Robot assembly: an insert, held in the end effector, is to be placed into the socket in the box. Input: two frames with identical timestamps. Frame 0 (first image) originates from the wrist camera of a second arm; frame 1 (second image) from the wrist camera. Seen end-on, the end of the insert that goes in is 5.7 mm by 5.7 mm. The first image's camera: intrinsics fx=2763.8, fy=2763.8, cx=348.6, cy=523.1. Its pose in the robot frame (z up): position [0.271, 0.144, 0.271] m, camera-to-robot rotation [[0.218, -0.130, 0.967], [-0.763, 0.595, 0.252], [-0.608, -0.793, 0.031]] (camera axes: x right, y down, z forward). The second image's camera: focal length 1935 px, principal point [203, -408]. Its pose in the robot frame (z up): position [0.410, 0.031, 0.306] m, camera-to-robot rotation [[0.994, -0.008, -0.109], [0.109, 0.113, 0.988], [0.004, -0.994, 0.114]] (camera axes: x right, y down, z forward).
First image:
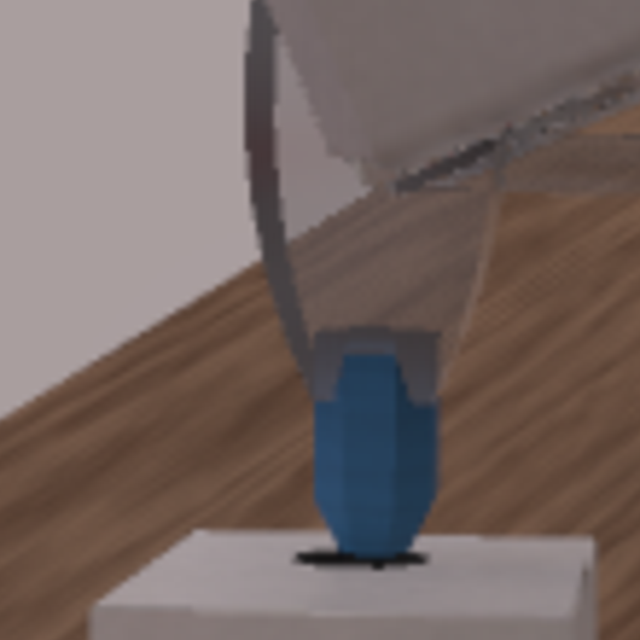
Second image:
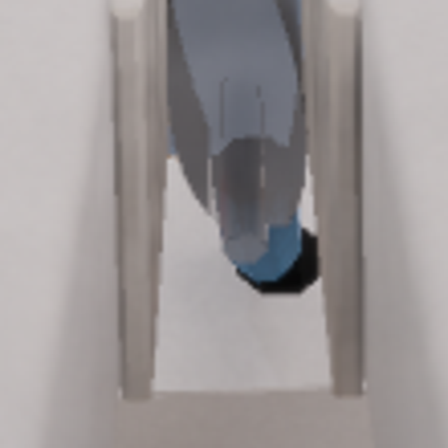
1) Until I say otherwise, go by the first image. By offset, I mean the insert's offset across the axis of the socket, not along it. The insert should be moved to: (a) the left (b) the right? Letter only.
a
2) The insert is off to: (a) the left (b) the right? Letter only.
b
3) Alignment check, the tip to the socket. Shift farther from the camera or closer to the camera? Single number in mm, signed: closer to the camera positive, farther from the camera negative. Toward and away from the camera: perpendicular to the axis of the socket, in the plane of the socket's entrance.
-1.2
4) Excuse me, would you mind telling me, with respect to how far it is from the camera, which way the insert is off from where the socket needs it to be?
Too near the camera
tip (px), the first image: [375, 548]
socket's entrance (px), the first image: [361, 558]
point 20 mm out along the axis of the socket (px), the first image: [362, 139]
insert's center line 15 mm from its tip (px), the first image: [379, 233]
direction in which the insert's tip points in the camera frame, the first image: [-0.01, 0.98, 0.18]
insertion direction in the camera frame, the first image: [0.00, 0.99, 0.13]
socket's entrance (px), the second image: [280, 258]
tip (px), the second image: [265, 262]
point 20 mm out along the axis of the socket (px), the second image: [268, 65]
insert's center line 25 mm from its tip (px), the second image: [230, 19]
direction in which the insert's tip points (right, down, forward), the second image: [0.11, 0.83, 0.54]
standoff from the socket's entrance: 0.7 mm
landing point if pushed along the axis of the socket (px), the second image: [266, 268]
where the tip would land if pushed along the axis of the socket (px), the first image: [375, 562]
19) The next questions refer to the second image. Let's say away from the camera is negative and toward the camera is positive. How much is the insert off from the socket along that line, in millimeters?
+0.8 mm
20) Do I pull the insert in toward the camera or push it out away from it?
Push it out away from the camera, 0.8 mm.
